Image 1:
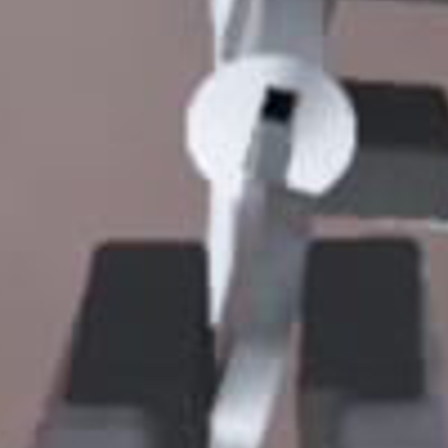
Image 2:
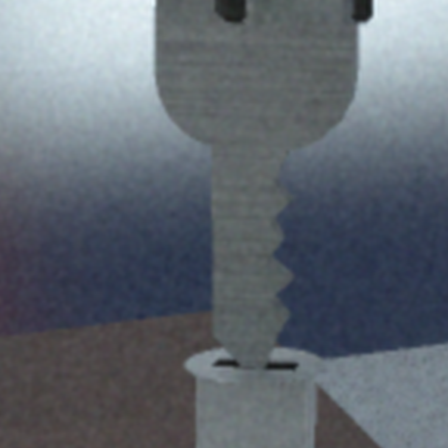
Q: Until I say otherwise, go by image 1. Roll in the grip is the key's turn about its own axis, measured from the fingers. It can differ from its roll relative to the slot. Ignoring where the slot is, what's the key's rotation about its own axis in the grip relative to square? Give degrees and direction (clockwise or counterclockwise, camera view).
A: 17.3° clockwise
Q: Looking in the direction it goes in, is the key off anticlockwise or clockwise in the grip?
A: clockwise
